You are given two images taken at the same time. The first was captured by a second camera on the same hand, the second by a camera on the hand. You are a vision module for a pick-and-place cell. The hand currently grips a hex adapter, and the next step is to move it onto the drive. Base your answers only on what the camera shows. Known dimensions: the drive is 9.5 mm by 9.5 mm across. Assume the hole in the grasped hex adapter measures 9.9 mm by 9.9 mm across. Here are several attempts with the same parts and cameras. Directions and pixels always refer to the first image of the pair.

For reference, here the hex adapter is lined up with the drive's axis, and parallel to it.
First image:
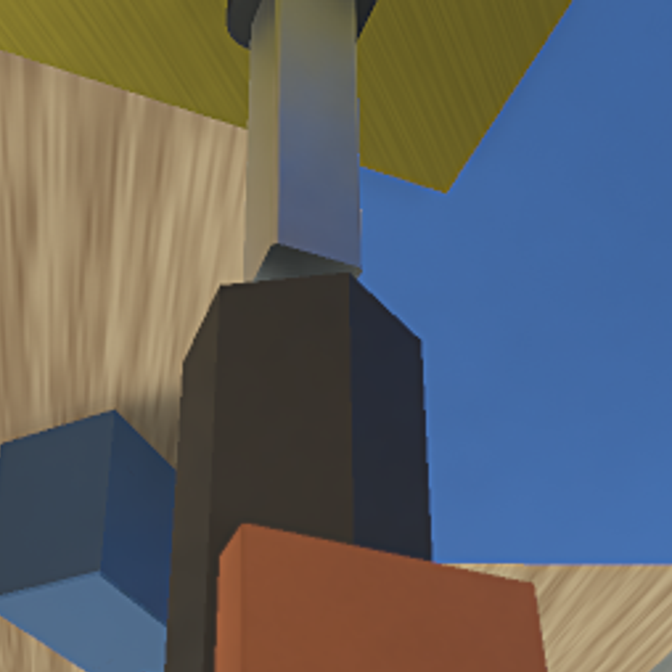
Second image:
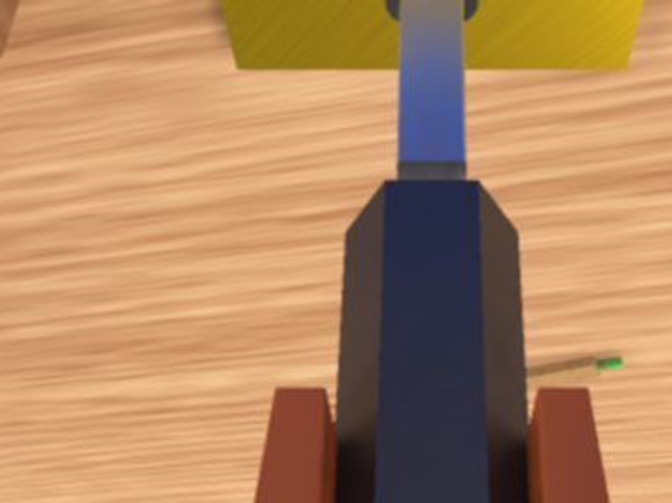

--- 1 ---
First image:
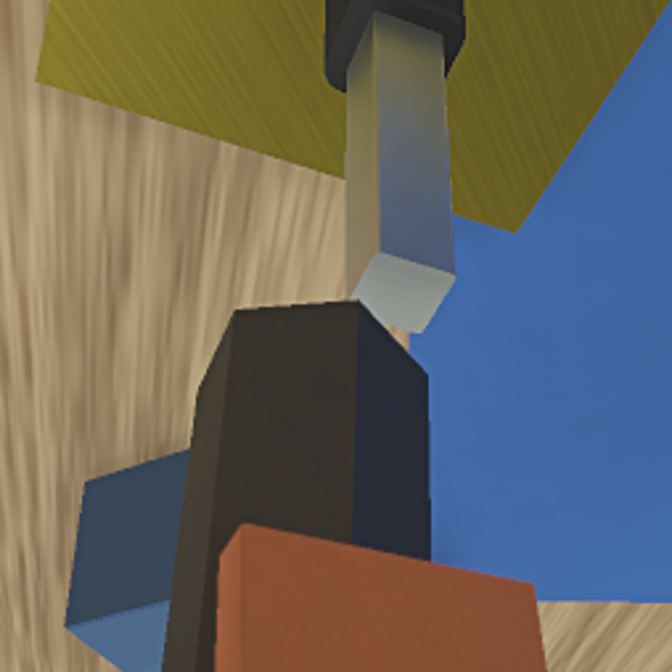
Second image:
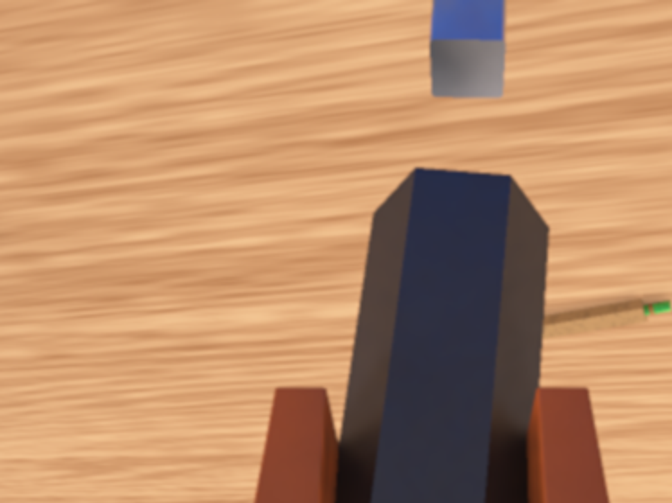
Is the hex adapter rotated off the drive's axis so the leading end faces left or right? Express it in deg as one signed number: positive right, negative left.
1.1
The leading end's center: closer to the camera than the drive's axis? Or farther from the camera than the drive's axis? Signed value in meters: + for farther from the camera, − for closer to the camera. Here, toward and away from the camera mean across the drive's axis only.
-0.0039
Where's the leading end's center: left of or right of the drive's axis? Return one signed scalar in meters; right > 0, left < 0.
-0.0091
